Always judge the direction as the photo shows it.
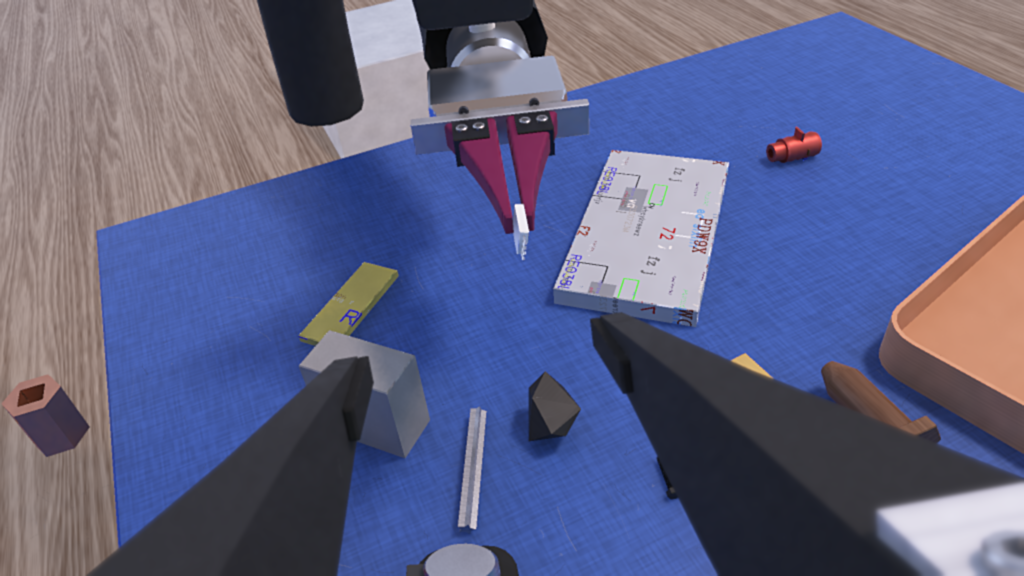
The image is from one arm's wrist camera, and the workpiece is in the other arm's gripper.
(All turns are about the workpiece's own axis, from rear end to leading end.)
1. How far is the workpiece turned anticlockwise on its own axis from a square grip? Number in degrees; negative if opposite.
-10

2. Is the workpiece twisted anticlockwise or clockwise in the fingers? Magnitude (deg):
10° clockwise
